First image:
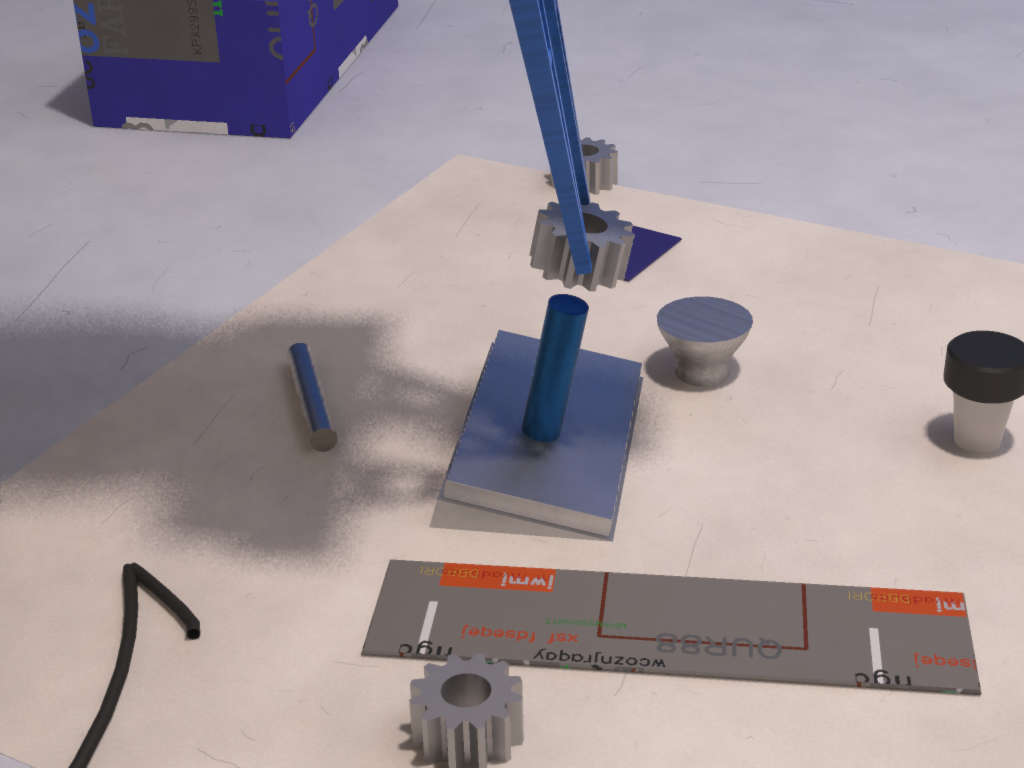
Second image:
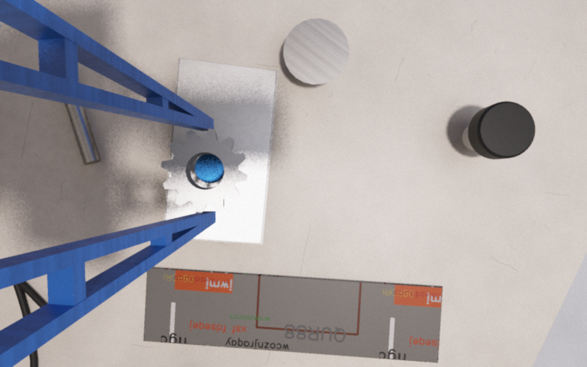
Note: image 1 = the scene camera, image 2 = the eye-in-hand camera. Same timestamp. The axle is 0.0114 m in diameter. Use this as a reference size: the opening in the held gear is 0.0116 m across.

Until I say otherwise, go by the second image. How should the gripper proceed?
Shift the held gear 1 mm up in the image. Then slide it straight on.
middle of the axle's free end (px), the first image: (568, 304)
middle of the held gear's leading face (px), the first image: (576, 266)
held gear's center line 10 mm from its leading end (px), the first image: (583, 233)
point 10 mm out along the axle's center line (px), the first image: (575, 272)
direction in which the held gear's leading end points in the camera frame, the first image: [-0.17, 0.83, 0.53]
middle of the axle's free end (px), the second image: (210, 168)
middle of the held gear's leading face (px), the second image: (207, 171)
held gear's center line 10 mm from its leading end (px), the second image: (205, 171)
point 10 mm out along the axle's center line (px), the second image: (208, 168)
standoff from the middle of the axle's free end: 13 mm
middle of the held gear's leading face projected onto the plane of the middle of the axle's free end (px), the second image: (210, 171)
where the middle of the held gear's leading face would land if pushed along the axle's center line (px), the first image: (568, 306)
